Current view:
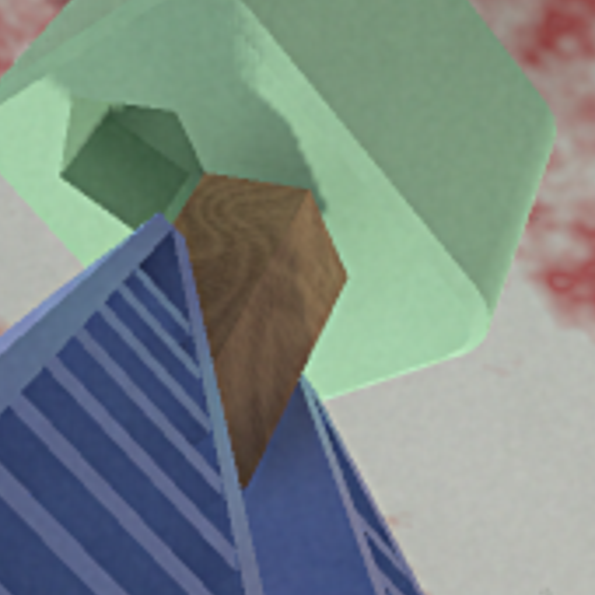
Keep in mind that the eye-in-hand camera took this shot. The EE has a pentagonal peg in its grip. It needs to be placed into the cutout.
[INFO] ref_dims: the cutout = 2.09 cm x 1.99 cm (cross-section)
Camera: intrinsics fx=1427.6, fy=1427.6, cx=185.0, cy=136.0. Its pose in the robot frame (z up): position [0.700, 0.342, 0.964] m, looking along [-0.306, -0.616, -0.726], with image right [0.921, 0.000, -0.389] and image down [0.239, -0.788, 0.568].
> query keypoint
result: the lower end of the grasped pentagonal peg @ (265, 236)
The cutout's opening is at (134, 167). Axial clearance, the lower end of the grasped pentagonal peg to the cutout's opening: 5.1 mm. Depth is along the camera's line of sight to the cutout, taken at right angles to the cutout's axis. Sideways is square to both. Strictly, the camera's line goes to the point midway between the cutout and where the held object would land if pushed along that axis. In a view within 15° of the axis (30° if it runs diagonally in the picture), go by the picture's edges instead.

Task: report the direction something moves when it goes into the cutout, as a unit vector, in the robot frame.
[0.00, 0.00, -1.00]

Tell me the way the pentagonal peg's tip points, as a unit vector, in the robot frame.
[0.00, 0.00, -1.00]

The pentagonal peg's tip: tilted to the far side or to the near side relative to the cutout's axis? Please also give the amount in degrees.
0.1 degrees to the near side

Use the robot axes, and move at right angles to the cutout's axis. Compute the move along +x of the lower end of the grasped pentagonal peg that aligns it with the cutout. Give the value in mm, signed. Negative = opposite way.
-18.1

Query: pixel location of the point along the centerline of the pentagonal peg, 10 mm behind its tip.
(231, 295)

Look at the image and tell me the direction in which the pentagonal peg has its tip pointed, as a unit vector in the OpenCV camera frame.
[0.39, -0.57, 0.72]

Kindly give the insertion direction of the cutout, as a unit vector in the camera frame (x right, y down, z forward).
[0.39, -0.57, 0.73]

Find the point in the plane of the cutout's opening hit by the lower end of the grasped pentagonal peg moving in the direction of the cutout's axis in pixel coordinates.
(281, 208)

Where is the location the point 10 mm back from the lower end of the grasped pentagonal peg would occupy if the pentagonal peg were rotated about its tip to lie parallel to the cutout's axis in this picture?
(231, 295)

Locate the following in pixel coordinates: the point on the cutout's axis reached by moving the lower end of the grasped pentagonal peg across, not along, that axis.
(115, 193)
